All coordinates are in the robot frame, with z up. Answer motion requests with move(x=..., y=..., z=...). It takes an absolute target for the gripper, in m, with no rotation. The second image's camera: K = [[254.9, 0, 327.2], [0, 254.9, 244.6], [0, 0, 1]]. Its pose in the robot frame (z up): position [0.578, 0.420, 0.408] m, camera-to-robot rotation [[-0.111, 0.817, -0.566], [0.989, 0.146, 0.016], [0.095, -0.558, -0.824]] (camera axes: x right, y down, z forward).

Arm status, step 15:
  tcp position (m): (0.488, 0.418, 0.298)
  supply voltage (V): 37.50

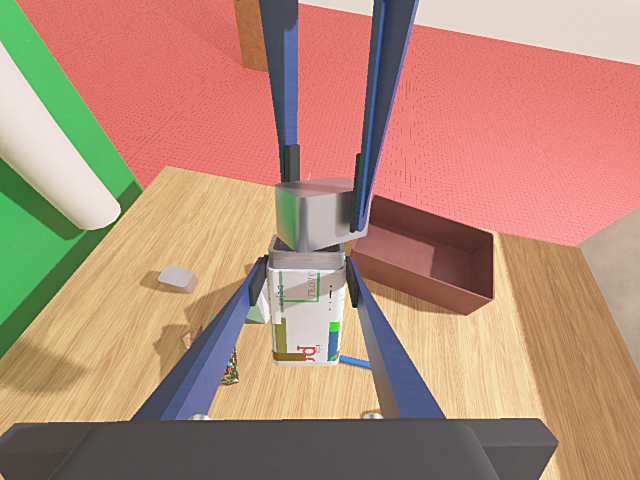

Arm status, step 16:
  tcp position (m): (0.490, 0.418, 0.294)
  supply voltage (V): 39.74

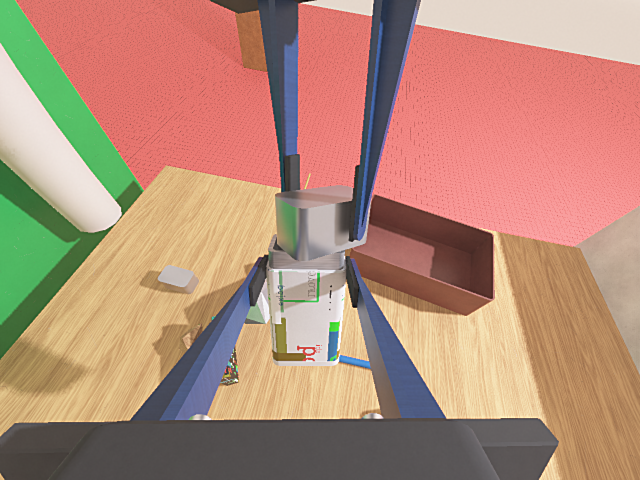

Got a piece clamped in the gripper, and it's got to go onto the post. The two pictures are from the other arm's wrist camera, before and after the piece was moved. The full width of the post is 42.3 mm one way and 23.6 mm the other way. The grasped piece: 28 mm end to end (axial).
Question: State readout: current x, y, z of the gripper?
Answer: (0.490, 0.418, 0.294)
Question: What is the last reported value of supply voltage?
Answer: 39.74 V
